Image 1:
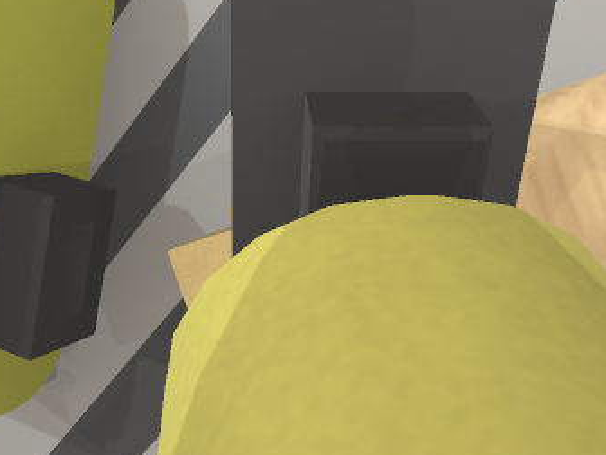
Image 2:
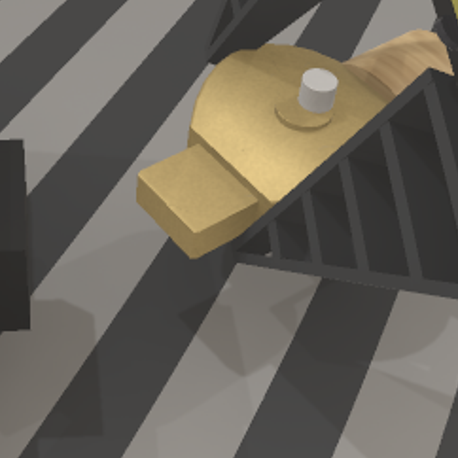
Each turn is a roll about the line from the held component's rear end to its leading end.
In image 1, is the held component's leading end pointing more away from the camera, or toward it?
Away
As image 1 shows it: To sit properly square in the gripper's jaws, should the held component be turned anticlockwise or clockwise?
Anticlockwise
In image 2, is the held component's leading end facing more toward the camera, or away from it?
Toward
